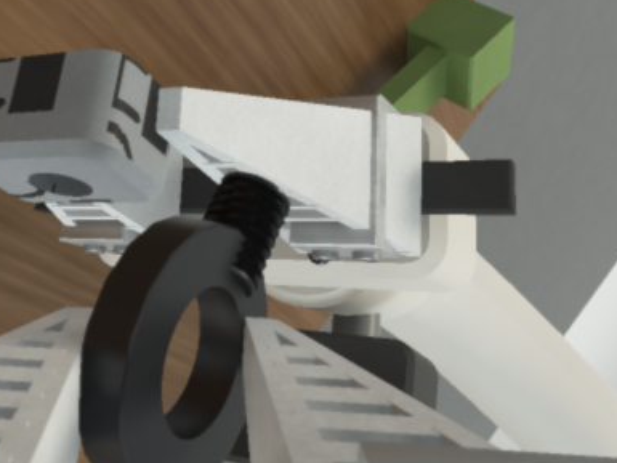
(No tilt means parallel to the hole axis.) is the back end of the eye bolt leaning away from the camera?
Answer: no
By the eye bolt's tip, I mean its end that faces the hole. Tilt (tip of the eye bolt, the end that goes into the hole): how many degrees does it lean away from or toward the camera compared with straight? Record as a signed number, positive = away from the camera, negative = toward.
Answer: 8°
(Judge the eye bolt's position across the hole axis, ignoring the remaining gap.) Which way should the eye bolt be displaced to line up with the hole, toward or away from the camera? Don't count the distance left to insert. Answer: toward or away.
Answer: away
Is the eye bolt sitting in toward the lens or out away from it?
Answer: in
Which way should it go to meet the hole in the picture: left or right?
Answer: Left
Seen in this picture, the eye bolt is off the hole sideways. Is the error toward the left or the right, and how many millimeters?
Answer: Toward the right, 27 mm
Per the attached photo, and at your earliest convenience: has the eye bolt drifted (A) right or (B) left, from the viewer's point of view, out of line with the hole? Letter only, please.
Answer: A
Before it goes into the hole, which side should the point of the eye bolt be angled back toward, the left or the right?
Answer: It should be angled back toward the left.
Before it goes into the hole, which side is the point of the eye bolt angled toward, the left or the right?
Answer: It's angled toward the right.
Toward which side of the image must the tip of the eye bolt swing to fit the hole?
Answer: Left
